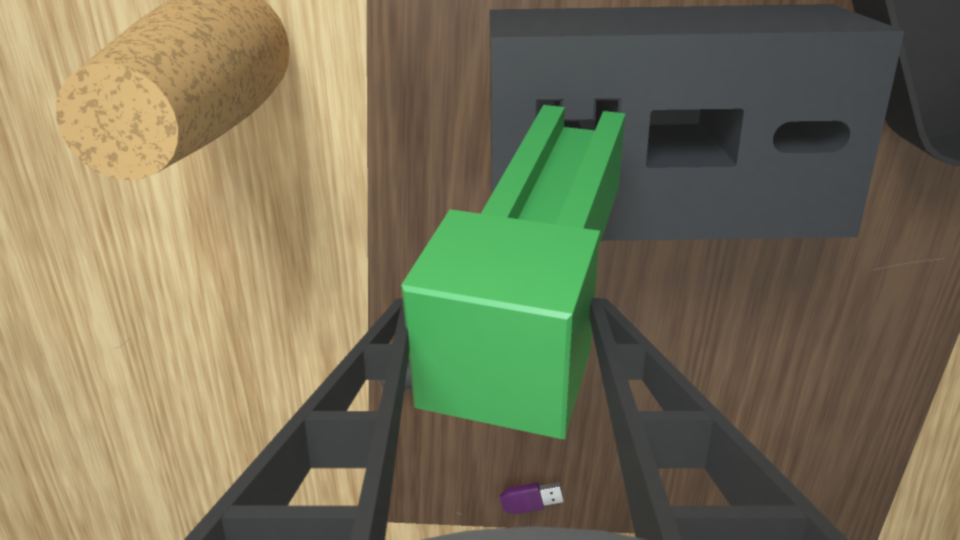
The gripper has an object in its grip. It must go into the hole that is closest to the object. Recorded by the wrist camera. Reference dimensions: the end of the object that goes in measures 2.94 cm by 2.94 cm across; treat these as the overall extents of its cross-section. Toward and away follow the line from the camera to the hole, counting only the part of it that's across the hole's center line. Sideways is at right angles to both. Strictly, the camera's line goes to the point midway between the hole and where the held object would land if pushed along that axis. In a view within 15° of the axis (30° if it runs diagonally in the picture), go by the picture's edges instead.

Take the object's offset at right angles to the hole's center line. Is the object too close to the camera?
Yes.
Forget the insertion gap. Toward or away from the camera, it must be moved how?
Away from the camera
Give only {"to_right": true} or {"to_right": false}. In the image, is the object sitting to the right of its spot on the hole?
{"to_right": true}
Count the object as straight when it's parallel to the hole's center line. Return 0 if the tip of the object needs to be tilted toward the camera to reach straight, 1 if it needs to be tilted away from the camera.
1
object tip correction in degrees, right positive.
-19
